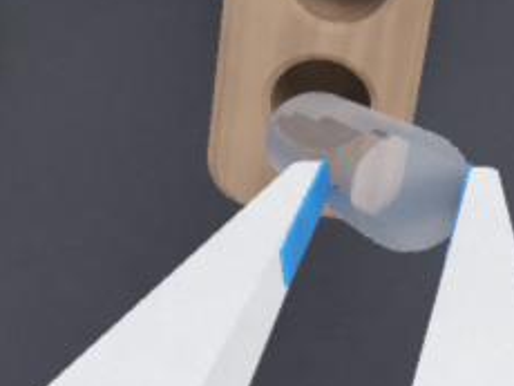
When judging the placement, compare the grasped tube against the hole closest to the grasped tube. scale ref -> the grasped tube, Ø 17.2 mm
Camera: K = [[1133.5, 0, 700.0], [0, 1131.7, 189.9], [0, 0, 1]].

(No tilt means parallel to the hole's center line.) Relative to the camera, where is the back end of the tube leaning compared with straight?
Toward the camera
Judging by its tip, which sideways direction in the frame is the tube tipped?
Left
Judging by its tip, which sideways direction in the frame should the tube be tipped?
Right
